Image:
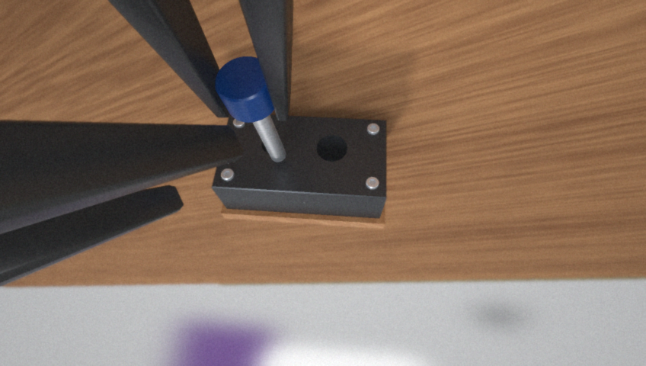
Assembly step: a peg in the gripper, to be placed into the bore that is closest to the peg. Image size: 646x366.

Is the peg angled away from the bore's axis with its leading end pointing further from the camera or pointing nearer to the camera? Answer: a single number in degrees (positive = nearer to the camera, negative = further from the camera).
-1

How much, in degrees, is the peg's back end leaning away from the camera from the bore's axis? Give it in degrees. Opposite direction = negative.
-1

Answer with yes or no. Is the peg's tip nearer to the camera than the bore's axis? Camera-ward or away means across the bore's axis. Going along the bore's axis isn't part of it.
Yes

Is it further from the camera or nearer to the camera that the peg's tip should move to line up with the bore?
Further

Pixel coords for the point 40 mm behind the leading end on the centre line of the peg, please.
[246, 87]

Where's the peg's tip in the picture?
[278, 155]

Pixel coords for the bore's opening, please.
[270, 144]

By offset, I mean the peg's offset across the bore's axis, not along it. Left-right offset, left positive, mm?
-1.9 mm

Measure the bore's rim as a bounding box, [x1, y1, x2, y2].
[261, 137, 279, 152]

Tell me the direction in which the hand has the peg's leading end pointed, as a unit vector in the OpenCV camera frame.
[0.10, 0.40, 0.91]

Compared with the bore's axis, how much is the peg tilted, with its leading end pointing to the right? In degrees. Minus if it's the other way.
5

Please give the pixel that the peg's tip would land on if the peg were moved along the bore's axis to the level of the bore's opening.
[280, 160]
